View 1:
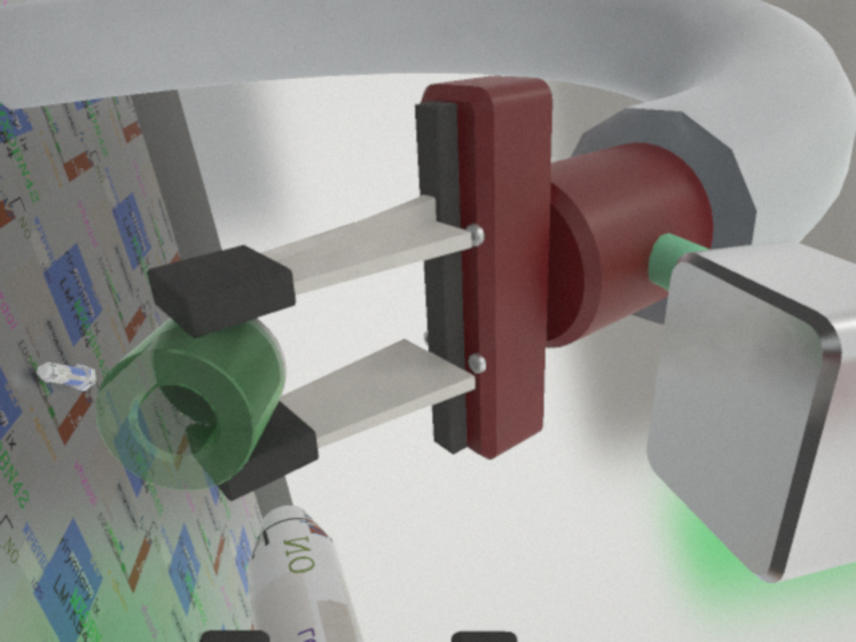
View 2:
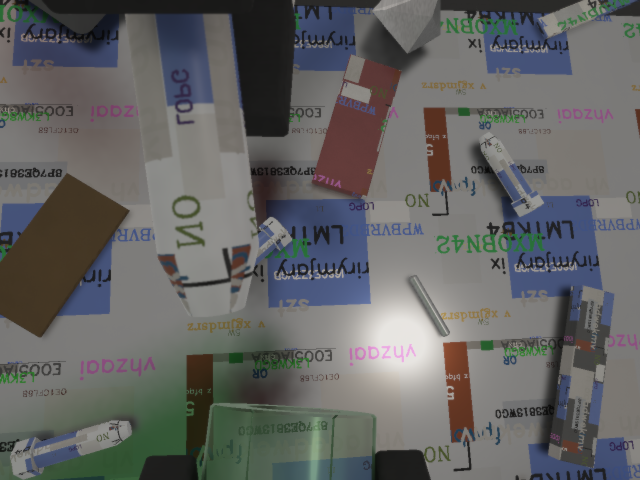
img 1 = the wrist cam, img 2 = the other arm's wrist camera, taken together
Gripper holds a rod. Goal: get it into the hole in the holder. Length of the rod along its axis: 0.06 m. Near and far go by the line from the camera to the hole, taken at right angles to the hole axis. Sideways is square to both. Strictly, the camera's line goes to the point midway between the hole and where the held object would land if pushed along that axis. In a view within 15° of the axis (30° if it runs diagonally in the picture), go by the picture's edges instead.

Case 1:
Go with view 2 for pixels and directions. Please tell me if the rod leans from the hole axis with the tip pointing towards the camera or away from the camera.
Away
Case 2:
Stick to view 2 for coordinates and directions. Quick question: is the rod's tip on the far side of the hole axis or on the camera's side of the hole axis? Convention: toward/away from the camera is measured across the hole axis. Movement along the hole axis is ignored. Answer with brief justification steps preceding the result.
View 2: tip at (216, 310), hole at (293, 408)
View 1: tip at (284, 523), hole at (174, 423)
Let g be the gap along the axis, d the offset away from view 2's camera, and s the offset to the right in view 2
s ≈ -13.2 mm
In view 2 it looks 12.2 mm out along the axis: 1.0 g + 0.04 d = 12.2
In view 1 it looks 23.4 mm across the axis (right is positive): -0.68 d - 0.73 s = 23.4
Solving: g = 13.0 mm, d = -20.2 mm
Answer: Camera's side
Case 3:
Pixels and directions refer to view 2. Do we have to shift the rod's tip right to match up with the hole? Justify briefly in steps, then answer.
Tip at (216, 310), hole at (293, 408)
Gap along the axis ≈ 13.0 mm
Pushed straight in, it lands at (204, 409)
Its miss has a component of 87.5 px left
Scale that way ≈ 6.64 px/mm
Offset = 87.5 / 6.64 = 13.2 mm
Answer: Yes
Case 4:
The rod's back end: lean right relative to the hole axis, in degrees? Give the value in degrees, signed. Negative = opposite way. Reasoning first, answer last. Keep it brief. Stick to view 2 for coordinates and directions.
Tip at (216, 310)
30 mm back along its center line: (189, 91)
If it were straight, that would be at (241, 119)
The difference has a component of 44.2 px left
At about 6.97 px/mm, that's 44.2 / 6.97 = 6.3 mm
Its back end leans asin(6.3 / 30) = 12° that way, so its tip points right
Answer: -12
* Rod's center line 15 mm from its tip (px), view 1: (301, 600)
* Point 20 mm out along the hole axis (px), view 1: (120, 492)
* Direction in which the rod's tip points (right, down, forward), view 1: [-0.33, -0.47, 0.81]
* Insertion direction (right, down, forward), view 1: [0.04, -0.35, 0.94]
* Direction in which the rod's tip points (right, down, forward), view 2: [0.11, 0.99, 0.07]
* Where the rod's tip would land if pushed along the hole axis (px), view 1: (301, 476)
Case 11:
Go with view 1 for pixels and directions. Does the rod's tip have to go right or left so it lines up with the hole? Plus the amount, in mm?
Left, 24.1 mm
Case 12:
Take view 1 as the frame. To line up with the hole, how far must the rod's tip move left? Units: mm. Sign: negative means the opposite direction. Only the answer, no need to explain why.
24.1
